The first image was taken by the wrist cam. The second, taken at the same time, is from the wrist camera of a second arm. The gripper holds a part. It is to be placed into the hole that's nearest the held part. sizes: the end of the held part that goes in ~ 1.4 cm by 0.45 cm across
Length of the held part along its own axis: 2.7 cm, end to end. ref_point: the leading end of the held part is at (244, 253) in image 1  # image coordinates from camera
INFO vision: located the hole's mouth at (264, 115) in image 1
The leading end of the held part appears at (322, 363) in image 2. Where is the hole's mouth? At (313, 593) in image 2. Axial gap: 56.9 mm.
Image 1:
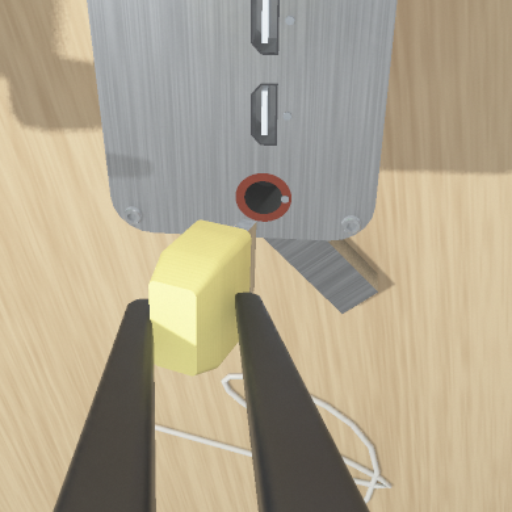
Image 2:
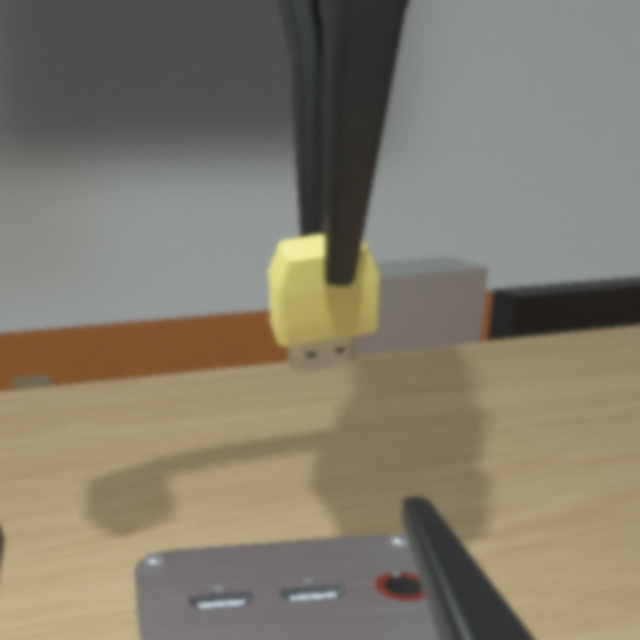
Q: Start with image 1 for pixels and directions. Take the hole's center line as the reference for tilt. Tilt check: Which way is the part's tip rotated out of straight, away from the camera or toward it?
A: The tip is rotated 4.1° away from the camera.
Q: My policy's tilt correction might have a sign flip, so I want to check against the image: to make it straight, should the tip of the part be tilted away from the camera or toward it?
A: The tip should be tilted toward the camera.
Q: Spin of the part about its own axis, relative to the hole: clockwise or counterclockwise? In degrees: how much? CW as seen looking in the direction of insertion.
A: 0.0°
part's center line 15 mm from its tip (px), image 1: (208, 292)
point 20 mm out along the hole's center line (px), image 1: (256, 155)
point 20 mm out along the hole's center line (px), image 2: (316, 519)
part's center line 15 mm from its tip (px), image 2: (323, 301)
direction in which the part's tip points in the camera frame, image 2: [0.09, 0.71, 0.70]
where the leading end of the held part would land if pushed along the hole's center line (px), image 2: (312, 591)
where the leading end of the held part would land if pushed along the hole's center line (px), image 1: (267, 115)
